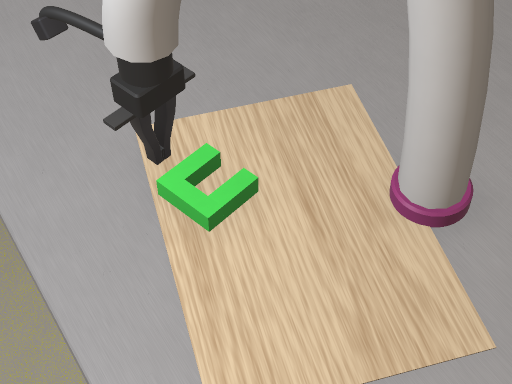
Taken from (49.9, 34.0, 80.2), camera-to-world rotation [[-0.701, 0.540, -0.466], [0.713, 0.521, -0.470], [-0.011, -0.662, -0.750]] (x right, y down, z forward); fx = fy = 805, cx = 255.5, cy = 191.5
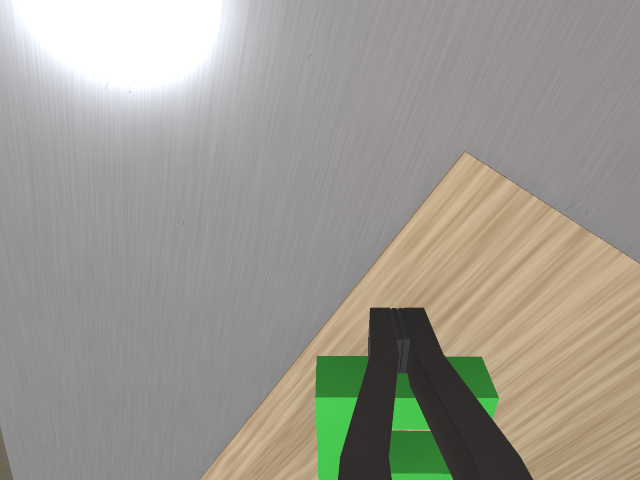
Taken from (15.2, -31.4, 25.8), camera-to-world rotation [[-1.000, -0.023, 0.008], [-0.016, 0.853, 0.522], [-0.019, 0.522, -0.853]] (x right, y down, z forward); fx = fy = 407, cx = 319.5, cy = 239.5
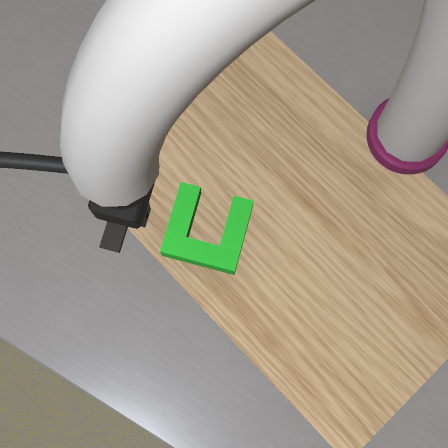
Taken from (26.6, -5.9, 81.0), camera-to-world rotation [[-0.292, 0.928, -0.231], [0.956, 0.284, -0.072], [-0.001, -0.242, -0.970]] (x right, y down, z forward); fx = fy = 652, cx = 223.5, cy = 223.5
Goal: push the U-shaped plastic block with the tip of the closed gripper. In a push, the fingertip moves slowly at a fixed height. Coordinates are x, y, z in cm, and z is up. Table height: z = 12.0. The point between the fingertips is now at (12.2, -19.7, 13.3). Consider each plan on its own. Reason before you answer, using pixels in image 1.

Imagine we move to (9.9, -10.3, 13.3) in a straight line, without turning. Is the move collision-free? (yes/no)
Path of the gripper's tip: (159, 156) to (230, 188)
Height above the table: 1.3 cm to 1.3 cm
After 2.5 cm, a finger hits the U-shaped plastic block at (182, 167).
Answer: no

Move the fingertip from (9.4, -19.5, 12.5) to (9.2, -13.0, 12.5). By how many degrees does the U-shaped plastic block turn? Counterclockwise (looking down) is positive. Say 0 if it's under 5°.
Center of mass: (204, 188)
Path: (179, 150) to (218, 177)
Looking along the push, its line passes 2.7 cm left of the center of mass.
Pushing on the left turns it clockwise.
Answer: -21

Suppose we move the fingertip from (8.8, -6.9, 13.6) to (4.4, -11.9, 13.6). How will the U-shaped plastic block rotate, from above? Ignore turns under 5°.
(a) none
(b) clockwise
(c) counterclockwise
Center of mass: (204, 188)
Path: (259, 197) to (254, 153)
Looking along the push, its line passes 6.0 cm right of the center of mass.
Pushing on the right turns it counterclockwise.
Answer: c

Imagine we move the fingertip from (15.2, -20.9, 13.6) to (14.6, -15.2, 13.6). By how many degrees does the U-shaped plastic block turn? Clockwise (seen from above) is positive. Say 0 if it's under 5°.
Center of mass: (204, 188)
Path: (132, 163) to (169, 186)
Looking along the push, its line passes 2.4 cm right of the center of mass.
Pushing on the right turns it counterclockwise.
Answer: -7

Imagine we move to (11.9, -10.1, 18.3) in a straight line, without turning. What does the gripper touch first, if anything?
Path of the gripper's tip: (159, 156) to (216, 167)
Height above the table: 1.3 cm to 6.3 cm
Nothing is in the way.
Answer: Nothing
